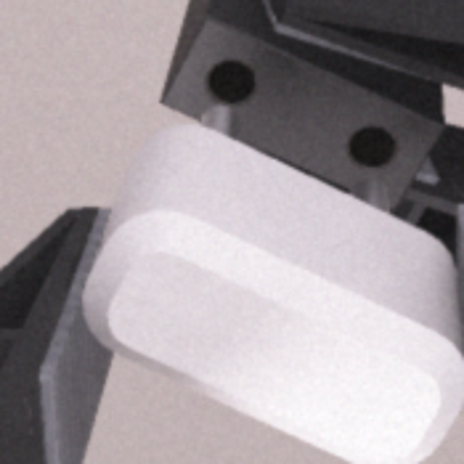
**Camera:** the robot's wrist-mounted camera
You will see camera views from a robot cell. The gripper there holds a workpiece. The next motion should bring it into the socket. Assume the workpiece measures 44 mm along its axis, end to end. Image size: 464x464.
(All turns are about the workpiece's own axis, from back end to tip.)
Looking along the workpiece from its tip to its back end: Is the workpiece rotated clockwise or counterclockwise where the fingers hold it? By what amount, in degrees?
28° counterclockwise
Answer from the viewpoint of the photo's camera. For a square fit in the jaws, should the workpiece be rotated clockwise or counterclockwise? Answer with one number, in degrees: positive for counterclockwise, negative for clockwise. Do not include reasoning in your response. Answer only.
28
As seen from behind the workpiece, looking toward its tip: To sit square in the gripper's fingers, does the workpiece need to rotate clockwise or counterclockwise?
counterclockwise
